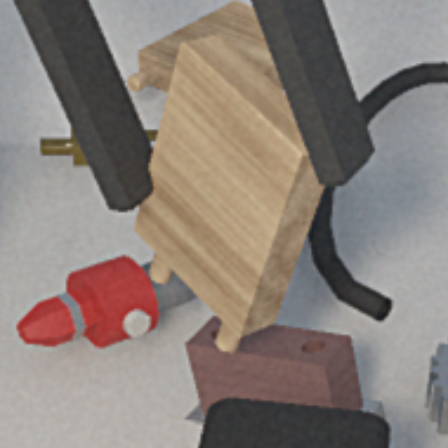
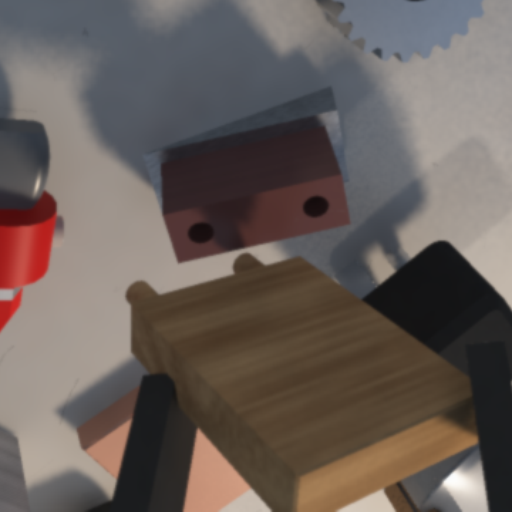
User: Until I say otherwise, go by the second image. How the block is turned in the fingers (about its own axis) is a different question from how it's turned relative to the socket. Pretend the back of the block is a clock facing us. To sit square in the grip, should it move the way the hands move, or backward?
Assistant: It should move backward, 19°.
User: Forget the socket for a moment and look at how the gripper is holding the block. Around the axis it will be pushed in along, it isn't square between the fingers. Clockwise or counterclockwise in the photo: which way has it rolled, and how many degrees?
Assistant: clockwise, 19 degrees
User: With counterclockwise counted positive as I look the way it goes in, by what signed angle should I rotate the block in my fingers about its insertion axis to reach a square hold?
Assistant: 19°
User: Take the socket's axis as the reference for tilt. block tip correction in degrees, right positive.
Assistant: 28
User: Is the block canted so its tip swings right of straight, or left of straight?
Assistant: Left
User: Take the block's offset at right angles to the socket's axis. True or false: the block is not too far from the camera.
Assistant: False
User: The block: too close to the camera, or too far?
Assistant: Too far
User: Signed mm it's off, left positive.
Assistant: 13.4 mm
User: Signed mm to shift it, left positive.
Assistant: -13.4 mm
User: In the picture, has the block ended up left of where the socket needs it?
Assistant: Yes
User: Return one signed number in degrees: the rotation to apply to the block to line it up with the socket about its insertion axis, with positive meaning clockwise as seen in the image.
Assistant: -18
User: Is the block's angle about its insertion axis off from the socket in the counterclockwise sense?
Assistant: No.
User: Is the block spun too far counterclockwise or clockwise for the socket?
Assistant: Clockwise
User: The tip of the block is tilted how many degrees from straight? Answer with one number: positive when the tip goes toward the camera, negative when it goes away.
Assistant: -5°
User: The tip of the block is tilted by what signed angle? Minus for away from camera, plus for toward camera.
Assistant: -5°
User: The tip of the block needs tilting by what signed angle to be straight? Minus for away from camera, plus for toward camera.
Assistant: +5°
